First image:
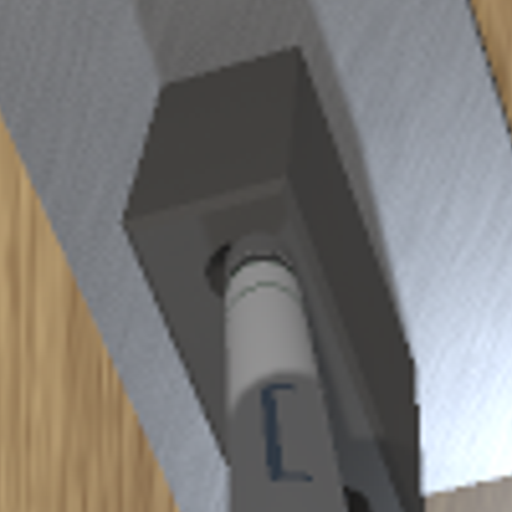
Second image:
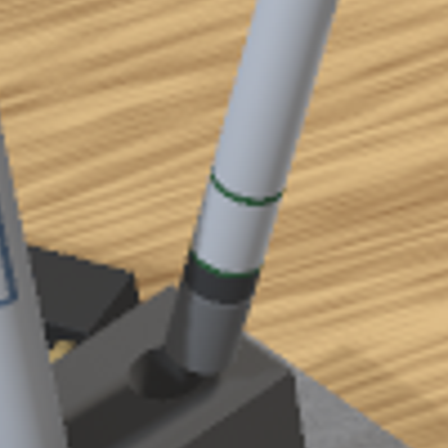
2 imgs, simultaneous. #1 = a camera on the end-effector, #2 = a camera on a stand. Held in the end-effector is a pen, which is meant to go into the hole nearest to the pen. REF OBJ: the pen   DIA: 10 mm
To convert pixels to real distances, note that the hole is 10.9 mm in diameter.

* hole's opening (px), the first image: [241, 273]
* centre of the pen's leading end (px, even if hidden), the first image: [259, 265]
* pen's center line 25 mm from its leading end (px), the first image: [264, 310]
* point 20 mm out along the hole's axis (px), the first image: [230, 352]
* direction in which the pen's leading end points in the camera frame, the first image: [-0.03, -0.07, 1.00]
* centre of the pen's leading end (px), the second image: [198, 353]
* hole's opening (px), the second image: [167, 372]
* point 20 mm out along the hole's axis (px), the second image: [147, 264]
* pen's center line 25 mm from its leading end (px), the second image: [237, 214]
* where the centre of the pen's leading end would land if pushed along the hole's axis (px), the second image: [202, 375]
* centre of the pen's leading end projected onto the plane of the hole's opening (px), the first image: [261, 250]

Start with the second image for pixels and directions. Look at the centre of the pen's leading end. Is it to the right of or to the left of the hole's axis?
right

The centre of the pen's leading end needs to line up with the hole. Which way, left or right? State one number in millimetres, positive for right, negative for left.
-4.6

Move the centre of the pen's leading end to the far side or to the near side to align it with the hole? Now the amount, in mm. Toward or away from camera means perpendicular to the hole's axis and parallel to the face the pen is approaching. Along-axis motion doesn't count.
1.9 mm to the far side

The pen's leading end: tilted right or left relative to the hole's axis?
left

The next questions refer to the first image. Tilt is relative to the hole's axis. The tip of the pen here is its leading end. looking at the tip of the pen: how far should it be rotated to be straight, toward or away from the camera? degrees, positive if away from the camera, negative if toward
-19.2°

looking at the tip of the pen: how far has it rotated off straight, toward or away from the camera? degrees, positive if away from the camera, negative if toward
+19.2°
